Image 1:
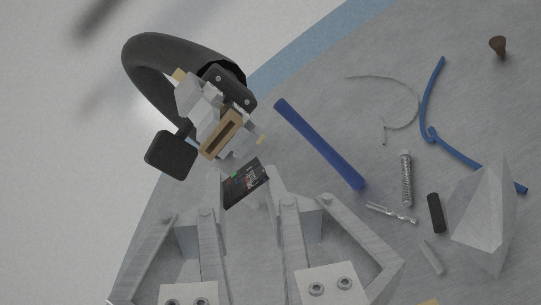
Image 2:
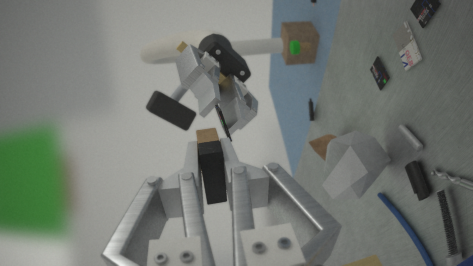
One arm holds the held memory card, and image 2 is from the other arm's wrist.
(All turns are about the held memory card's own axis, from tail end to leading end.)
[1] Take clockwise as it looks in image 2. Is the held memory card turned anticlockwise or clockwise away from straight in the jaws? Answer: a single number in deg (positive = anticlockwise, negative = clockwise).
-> -30
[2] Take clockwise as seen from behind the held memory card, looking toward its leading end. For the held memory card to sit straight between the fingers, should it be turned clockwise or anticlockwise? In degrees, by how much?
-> 30° clockwise
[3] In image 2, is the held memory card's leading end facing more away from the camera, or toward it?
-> toward
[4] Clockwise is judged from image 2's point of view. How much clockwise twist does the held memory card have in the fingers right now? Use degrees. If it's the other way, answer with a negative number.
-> 30
